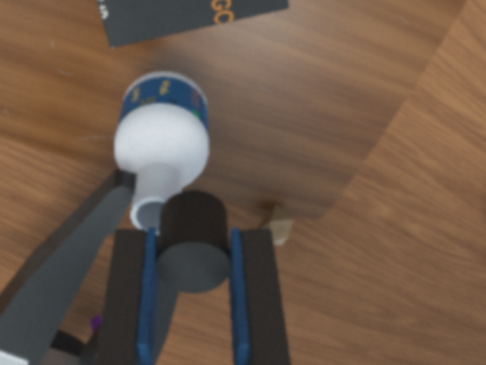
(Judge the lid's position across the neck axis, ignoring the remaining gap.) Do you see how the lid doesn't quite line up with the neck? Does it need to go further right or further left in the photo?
It needs to go further left.

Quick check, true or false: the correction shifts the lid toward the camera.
False
